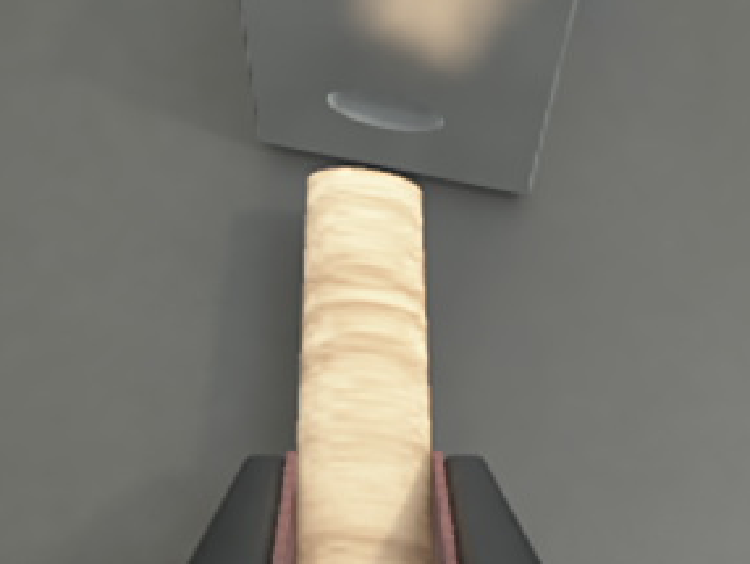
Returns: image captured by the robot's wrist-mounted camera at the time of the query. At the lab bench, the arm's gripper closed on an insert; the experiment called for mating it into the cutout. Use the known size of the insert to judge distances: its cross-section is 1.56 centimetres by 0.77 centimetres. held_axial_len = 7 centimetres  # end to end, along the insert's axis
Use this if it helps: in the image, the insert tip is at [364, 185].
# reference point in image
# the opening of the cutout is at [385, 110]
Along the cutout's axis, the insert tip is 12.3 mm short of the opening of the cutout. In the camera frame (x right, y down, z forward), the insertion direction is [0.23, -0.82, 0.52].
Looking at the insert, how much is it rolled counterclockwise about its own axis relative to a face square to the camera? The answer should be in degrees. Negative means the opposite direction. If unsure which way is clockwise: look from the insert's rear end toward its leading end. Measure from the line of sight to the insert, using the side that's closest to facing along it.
-14.0

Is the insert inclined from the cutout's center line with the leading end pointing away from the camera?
Yes

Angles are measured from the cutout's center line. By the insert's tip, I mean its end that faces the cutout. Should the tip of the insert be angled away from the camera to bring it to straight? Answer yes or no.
no

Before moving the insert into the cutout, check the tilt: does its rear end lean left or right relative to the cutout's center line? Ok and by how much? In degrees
Right, 12.3°

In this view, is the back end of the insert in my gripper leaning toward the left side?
No

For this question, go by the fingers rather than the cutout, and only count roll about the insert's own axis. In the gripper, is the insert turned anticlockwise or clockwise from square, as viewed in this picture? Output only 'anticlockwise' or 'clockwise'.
clockwise

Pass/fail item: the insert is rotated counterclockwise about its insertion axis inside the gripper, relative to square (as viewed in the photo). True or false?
False

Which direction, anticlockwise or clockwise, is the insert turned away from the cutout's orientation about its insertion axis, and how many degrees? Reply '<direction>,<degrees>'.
clockwise,13.3
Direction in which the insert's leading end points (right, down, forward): [0.00, -0.78, 0.62]
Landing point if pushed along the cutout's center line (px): [384, 111]
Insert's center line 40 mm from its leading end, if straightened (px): [284, 475]
